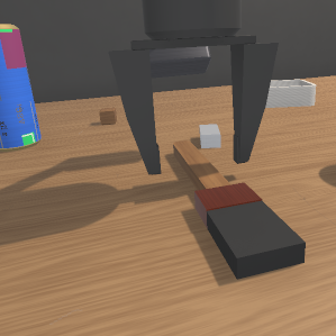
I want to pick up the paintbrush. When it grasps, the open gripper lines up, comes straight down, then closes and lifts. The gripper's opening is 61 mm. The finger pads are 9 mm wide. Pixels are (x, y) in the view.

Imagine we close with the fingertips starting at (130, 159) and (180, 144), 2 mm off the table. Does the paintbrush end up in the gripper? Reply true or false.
false
